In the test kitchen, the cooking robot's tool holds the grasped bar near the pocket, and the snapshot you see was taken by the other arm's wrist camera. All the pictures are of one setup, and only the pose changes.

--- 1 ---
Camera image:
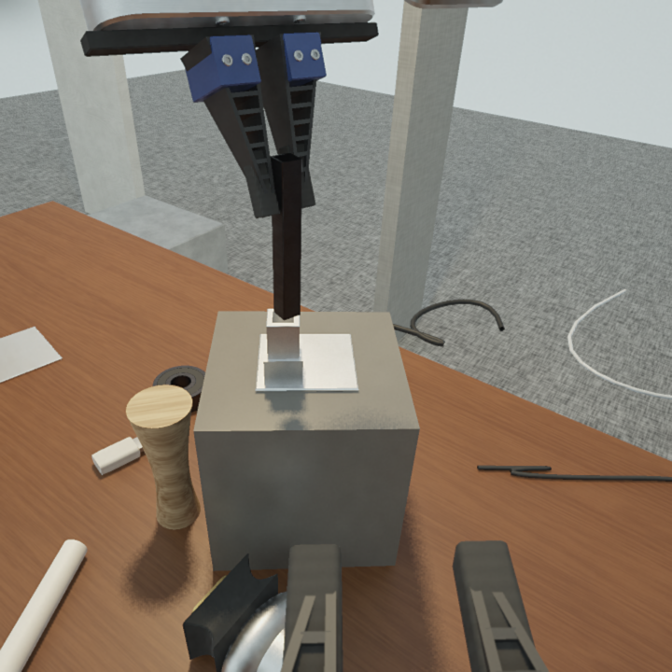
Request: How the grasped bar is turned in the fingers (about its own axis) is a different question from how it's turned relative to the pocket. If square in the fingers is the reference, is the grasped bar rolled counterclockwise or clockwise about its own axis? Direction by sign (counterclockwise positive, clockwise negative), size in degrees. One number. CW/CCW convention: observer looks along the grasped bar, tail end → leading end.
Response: 0

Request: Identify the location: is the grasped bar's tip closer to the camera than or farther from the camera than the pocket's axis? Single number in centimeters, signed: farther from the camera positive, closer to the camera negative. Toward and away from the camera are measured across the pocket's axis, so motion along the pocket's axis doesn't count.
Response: -1.11

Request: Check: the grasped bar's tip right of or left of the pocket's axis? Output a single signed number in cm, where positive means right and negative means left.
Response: +0.20

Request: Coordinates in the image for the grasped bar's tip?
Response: (287, 313)

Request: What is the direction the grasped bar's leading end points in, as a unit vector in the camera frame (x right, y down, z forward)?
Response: [-0.05, 0.82, 0.57]

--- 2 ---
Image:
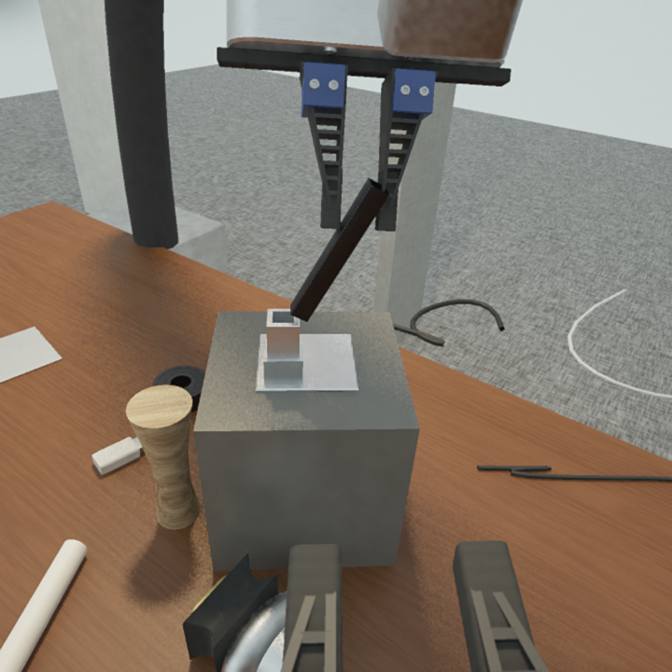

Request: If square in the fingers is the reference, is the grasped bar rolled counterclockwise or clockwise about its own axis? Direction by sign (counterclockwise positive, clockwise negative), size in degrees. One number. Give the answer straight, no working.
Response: 0

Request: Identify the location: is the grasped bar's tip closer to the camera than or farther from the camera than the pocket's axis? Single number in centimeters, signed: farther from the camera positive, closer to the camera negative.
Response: -0.28

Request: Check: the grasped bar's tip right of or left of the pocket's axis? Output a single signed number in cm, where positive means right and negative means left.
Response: +0.80

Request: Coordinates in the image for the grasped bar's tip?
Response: (298, 313)

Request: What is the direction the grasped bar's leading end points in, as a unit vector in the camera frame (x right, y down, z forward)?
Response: [-0.50, 0.72, 0.48]

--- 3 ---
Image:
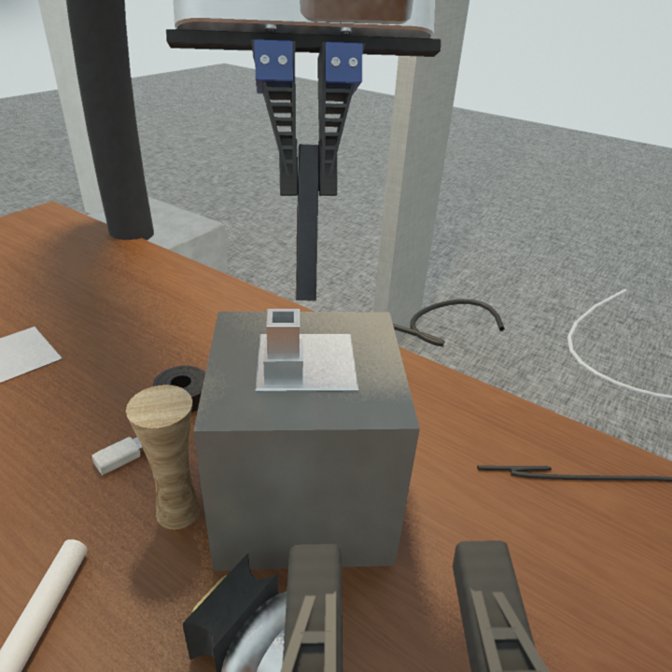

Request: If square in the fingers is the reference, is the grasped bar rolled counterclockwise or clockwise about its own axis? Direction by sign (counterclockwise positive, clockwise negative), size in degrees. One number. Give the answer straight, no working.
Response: +1

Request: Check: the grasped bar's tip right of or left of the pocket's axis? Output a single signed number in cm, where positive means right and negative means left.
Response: +1.15

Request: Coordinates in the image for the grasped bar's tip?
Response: (305, 300)

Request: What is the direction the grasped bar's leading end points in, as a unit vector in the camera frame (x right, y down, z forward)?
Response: [-0.02, 1.00, 0.08]
